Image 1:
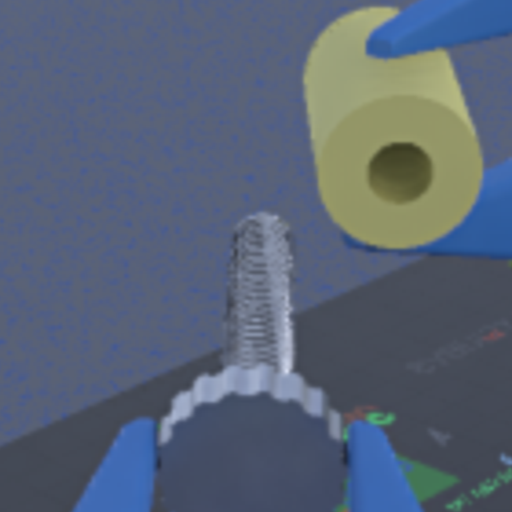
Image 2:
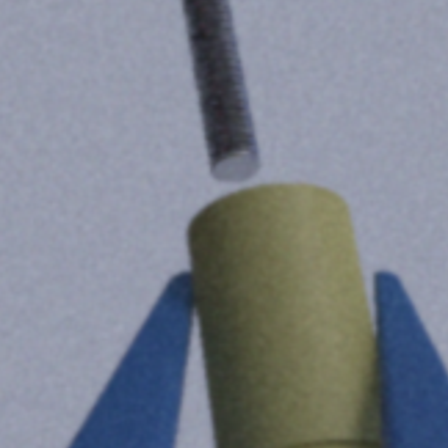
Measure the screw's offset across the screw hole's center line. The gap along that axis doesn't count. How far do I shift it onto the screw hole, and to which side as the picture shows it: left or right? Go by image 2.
3 mm to the right
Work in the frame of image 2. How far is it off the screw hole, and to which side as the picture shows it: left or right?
3 mm to the left
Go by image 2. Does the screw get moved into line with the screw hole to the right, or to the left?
right
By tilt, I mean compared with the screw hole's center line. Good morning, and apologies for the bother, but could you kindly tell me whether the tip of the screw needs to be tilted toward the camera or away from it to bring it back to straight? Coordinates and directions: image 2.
Away
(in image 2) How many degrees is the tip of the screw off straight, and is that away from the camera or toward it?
3°, toward the camera
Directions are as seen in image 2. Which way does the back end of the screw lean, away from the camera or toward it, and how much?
Away from the camera, 3 degrees.
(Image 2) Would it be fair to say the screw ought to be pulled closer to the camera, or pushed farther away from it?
pulled
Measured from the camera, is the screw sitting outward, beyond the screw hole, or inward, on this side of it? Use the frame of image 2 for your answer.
Outward
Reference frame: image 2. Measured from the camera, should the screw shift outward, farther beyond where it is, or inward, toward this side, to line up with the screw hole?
Inward
